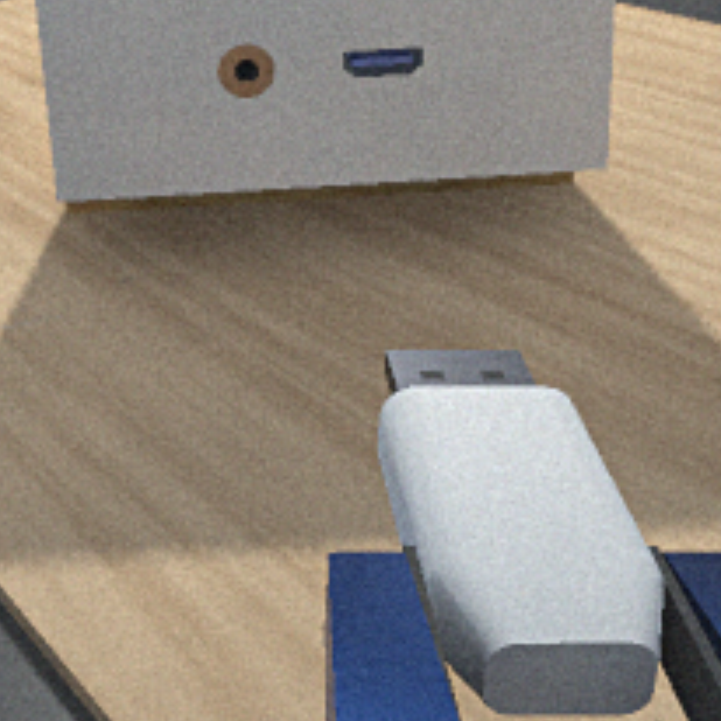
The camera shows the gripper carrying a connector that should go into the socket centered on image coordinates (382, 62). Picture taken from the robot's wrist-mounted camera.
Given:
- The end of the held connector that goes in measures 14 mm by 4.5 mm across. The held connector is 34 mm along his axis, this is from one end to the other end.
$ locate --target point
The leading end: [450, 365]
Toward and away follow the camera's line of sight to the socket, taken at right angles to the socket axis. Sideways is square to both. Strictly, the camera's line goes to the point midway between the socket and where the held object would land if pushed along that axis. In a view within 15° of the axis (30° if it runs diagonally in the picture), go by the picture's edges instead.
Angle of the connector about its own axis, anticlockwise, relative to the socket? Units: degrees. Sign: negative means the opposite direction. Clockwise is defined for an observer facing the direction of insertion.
-4
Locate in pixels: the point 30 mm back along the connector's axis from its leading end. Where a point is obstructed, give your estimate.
[549, 624]
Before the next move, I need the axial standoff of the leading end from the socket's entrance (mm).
81.6 mm
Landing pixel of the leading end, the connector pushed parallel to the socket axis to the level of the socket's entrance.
[336, 67]
